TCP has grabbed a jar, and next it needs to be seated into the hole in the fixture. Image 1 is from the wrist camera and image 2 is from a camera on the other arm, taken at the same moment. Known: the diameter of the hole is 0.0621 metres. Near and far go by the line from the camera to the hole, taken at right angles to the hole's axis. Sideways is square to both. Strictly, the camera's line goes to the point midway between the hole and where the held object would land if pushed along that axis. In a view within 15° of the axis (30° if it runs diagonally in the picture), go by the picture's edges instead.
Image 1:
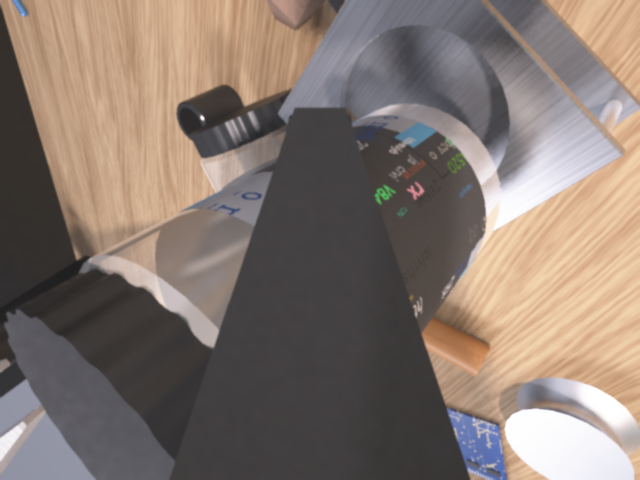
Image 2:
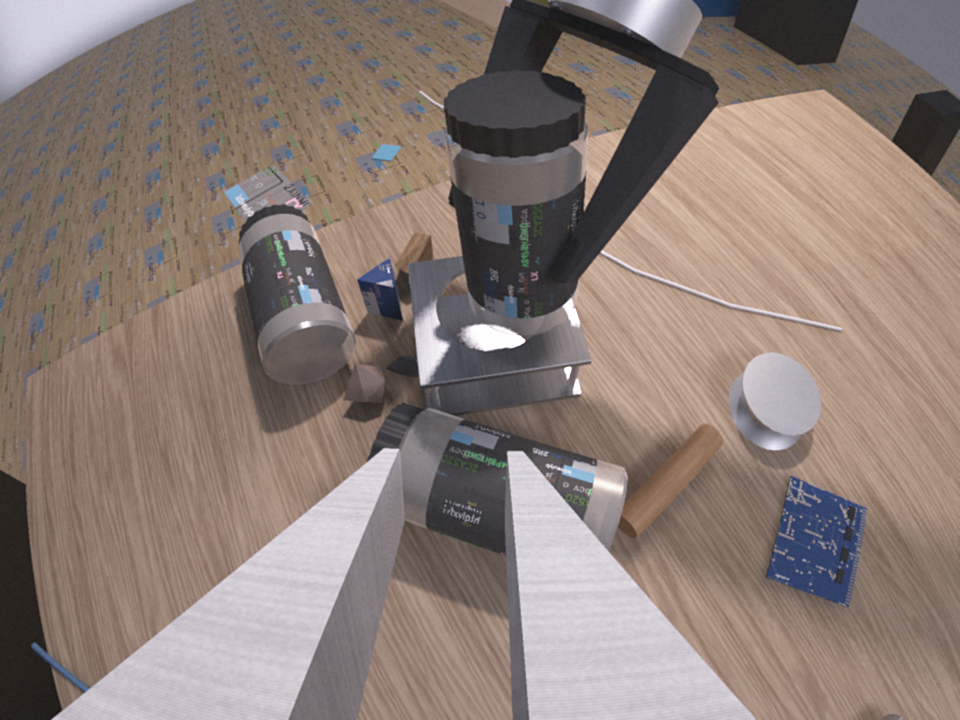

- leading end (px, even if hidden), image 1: (414, 188)
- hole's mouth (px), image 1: (415, 123)
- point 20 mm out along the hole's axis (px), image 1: (387, 146)
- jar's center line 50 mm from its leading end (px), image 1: (331, 259)
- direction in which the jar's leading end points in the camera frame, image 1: [0.57, -0.45, 0.69]
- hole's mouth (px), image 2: (490, 304)
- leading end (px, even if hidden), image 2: (523, 295)
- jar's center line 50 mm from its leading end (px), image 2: (520, 223)
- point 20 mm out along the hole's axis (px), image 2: (490, 281)
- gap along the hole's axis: 14.2 mm
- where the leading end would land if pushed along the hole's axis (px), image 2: (521, 311)
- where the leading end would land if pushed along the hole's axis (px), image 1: (431, 170)
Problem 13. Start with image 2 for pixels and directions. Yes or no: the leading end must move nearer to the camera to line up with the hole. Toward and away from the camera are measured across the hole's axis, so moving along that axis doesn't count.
no
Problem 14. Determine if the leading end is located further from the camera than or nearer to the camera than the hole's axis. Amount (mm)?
nearer, 4.5 mm
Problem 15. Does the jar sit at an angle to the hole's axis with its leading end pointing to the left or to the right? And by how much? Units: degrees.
right, 4°
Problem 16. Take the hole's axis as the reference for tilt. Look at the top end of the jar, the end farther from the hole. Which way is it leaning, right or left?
Left
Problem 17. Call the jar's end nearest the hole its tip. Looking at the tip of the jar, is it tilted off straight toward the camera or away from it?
Toward
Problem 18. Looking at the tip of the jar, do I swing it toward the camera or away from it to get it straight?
Away
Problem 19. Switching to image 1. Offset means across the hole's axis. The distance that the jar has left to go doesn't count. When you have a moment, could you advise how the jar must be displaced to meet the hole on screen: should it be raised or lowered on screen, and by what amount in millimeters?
Raised, 16.0 mm
